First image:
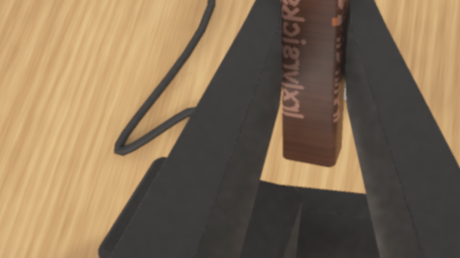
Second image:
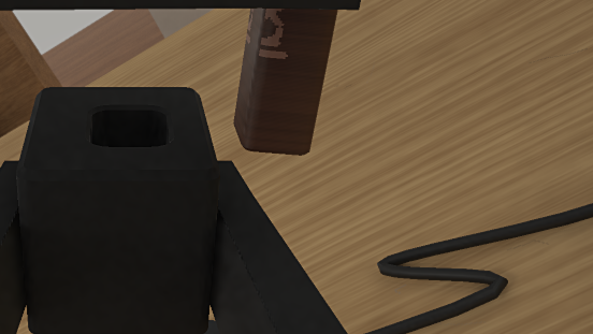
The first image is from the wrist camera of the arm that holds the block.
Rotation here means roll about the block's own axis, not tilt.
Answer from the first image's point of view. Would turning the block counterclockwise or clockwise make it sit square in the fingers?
Counterclockwise
